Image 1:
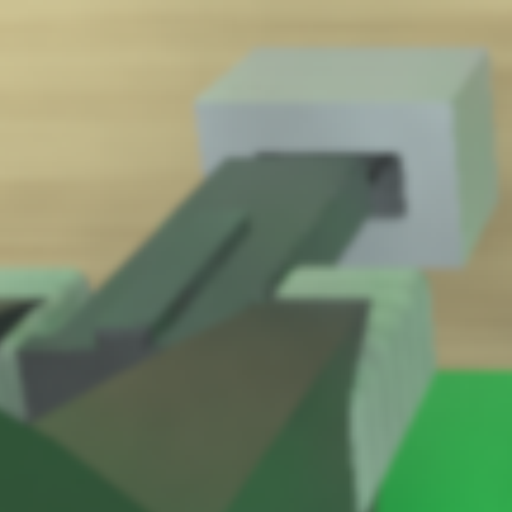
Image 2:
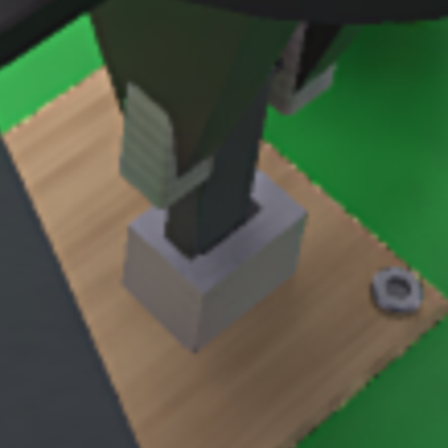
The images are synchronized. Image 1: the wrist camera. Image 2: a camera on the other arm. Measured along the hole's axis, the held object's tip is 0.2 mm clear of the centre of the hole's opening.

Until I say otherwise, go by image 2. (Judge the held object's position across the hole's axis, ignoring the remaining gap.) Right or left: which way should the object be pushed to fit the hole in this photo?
It should be pushed to the right.
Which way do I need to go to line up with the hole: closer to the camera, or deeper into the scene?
Deeper into the scene.
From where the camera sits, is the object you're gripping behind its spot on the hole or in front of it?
In front
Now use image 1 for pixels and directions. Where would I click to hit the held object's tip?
(298, 185)
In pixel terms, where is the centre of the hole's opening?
(330, 185)
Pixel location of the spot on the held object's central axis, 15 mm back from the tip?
(225, 275)
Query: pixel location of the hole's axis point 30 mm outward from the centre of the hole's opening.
(168, 389)
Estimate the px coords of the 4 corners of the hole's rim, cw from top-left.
(252, 150), (402, 150), (408, 219), (260, 219)
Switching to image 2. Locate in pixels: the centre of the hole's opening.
(218, 218)
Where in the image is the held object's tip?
(205, 226)
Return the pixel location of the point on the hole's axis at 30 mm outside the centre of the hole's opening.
(244, 61)
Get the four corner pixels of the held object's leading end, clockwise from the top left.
(161, 236), (220, 191), (249, 216), (190, 263)
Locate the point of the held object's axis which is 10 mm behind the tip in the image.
(213, 177)
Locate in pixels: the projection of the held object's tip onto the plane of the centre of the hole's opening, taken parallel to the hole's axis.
(205, 227)
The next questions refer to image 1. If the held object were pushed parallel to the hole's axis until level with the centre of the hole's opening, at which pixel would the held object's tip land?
(299, 184)
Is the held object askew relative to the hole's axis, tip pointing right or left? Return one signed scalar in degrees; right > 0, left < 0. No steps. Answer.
0
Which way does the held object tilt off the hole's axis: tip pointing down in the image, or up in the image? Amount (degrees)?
0°
